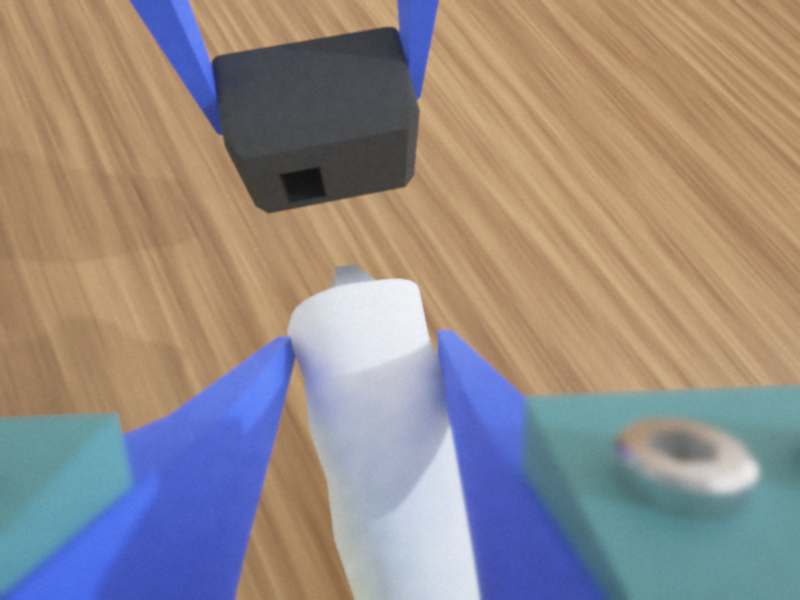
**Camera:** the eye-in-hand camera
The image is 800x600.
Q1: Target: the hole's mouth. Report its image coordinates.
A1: (303, 186)
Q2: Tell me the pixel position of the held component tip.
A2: (341, 273)
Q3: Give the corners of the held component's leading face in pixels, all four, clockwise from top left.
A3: (335, 266), (354, 264), (347, 280), (329, 282)
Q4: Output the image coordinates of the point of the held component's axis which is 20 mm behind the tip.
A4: (376, 398)
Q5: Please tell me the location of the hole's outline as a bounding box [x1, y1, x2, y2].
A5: [278, 167, 326, 204]
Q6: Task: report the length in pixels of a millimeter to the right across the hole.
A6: 6.3
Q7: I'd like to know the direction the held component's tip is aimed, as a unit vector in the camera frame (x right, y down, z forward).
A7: [-0.28, -0.88, 0.37]
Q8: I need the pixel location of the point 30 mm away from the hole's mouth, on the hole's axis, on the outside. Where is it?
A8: (339, 369)
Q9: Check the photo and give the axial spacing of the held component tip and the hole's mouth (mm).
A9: 15.6
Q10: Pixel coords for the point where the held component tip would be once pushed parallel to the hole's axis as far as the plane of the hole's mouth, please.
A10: (323, 183)
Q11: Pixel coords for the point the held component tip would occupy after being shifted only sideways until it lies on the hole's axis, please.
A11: (321, 277)
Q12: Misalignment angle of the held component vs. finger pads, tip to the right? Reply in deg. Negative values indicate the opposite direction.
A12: -14
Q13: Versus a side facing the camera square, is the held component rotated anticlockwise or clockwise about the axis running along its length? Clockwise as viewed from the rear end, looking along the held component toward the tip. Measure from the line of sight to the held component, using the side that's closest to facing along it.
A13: clockwise
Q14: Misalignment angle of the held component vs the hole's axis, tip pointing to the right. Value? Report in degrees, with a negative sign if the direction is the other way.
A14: -3
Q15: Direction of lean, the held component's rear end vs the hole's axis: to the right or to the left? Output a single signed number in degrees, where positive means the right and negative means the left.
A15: 3
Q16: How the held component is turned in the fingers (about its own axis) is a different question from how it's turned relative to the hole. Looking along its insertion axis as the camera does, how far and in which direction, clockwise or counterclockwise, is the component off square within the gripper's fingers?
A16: It's 17° clockwise off square in the fingers.
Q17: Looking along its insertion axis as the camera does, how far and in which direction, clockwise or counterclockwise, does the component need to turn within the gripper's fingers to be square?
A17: It needs to turn 17° counterclockwise in the fingers.
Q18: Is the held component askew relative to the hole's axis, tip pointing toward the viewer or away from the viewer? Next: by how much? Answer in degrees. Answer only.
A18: 7° away
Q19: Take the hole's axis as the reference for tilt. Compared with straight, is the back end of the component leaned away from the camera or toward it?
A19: Toward the camera
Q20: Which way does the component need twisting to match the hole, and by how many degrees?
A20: Counterclockwise, 18°
